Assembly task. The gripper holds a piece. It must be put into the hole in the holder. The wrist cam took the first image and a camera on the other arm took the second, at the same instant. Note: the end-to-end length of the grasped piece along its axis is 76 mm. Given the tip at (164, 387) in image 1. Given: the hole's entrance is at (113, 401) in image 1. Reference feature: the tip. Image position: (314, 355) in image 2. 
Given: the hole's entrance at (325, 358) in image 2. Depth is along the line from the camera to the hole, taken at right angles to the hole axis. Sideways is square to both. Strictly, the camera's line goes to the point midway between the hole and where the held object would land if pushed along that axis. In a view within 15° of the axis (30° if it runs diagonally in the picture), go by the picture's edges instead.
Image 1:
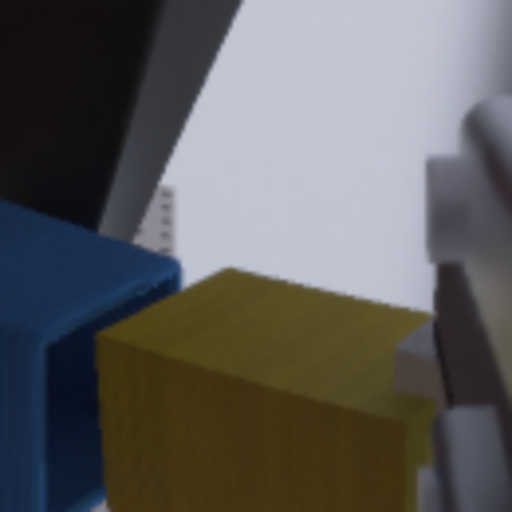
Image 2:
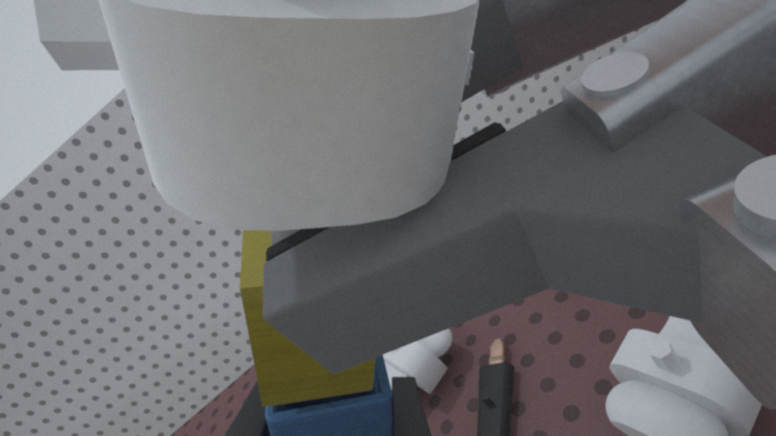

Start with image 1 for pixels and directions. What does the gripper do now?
Tilt the piece's rear end 6° to the far side, pivoting on its tip. Shift the piece 3 mm toward the bottom of the picture. Then push it straight in.
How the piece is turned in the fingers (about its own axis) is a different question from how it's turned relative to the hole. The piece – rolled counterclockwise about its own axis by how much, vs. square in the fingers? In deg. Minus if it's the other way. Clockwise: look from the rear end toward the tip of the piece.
1
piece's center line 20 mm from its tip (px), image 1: (375, 450)
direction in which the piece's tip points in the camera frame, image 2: [-0.07, 0.78, 0.62]
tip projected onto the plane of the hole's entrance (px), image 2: (316, 369)
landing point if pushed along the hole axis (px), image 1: (125, 372)
